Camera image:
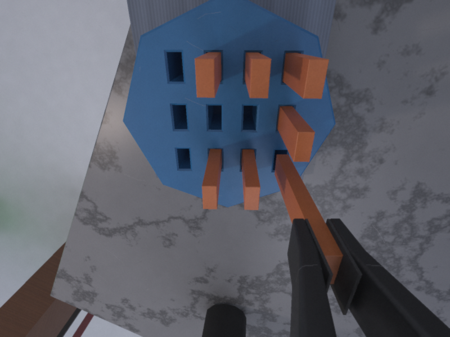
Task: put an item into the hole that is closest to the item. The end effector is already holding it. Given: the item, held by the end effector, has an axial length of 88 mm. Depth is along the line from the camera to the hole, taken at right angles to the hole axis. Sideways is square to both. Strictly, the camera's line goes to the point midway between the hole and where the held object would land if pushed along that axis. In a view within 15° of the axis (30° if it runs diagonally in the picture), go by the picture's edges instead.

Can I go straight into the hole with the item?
Yes. It's lined up and straight, so push it straight in.
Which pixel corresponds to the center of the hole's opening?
[280, 161]
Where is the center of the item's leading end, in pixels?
[281, 164]
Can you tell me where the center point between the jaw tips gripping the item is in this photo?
[312, 237]
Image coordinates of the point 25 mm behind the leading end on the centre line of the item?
[289, 183]
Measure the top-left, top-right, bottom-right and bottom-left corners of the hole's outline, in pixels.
[275, 150], [287, 150], [285, 171], [272, 171]
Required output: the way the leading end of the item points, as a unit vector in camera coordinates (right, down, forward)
[0.00, -0.47, 0.88]
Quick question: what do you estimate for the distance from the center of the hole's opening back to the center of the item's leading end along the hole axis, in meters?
0.0056
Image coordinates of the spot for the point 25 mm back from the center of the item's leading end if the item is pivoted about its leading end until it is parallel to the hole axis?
[288, 183]
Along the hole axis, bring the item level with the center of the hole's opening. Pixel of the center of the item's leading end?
[279, 160]
